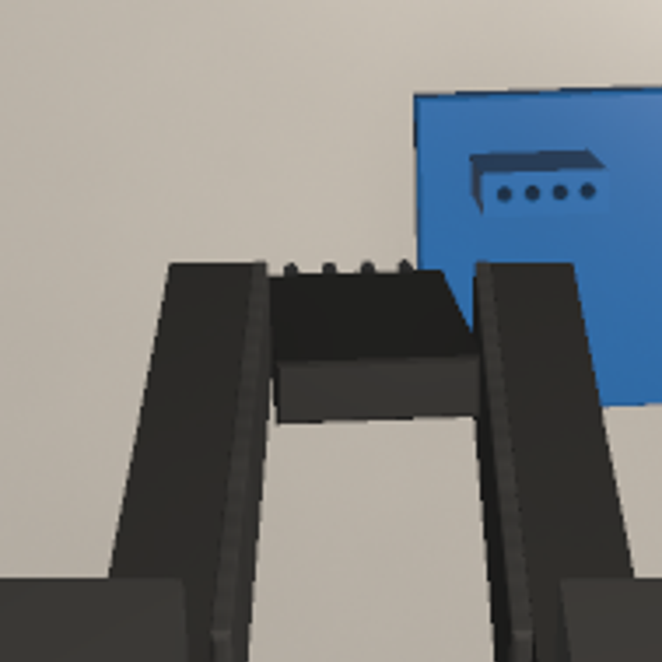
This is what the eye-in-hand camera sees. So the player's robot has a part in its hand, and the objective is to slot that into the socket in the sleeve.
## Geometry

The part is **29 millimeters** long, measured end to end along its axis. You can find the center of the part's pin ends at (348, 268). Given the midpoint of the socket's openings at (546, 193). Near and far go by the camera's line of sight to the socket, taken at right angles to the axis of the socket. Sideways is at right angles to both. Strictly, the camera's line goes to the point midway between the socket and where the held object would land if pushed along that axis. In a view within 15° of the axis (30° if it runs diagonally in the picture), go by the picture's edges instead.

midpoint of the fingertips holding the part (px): (371, 320)
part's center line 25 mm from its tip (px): (374, 371)
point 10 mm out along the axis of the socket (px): (562, 214)
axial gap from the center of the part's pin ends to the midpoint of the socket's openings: 44.7 mm
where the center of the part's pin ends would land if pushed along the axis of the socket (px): (328, 157)
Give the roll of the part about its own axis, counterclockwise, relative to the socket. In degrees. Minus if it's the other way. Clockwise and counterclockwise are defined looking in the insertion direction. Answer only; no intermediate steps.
-1
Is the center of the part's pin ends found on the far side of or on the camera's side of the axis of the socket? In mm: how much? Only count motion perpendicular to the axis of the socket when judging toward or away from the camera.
camera's side, 16.1 mm
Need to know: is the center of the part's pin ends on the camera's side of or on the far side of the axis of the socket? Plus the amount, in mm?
camera's side, 16.1 mm
